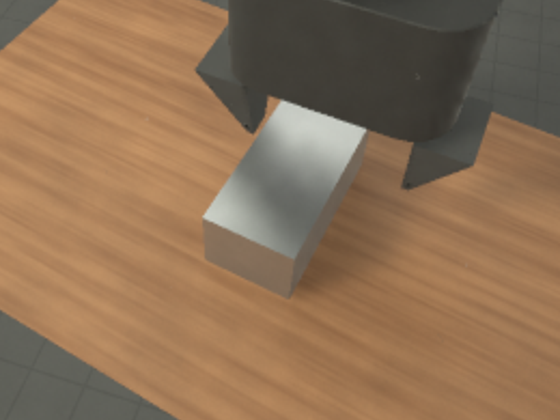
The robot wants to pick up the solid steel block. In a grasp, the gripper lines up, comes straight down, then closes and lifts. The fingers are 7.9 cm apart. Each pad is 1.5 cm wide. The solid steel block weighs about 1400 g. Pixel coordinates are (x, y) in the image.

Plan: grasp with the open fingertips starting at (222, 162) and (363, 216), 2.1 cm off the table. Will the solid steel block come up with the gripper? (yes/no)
yes
